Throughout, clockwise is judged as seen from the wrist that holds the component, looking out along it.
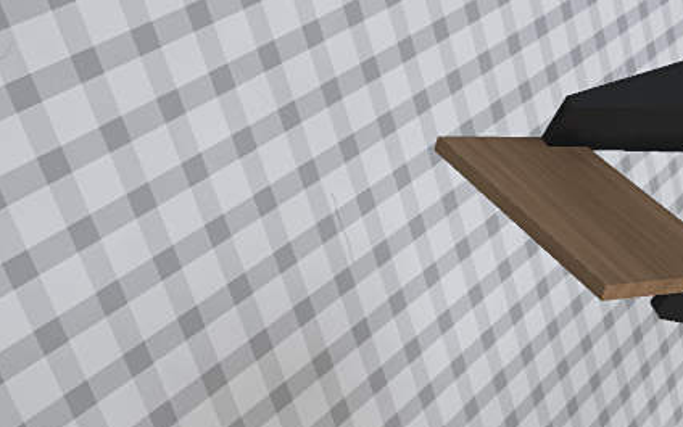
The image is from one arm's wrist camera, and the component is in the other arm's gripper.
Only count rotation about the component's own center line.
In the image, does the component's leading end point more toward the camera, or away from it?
toward
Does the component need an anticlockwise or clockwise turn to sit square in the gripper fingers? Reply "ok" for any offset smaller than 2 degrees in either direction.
anticlockwise
